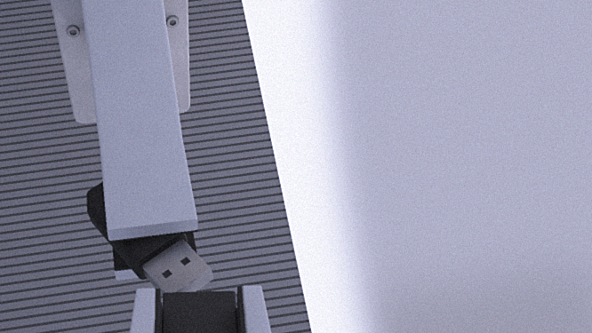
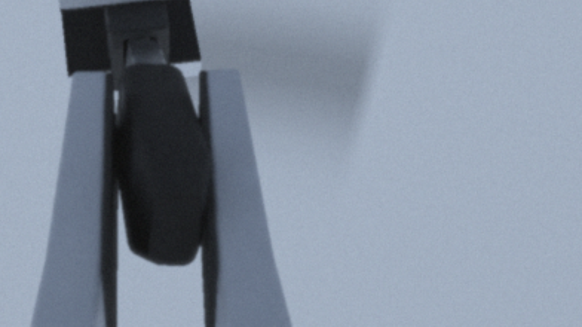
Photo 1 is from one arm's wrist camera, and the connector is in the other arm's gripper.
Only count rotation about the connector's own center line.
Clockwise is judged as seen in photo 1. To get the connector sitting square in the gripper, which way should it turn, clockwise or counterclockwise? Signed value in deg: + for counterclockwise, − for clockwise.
-6.9
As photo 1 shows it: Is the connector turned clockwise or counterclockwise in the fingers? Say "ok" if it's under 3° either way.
counterclockwise
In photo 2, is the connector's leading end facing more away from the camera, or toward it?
away
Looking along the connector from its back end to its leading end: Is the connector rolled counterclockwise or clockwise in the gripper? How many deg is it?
6.9° clockwise
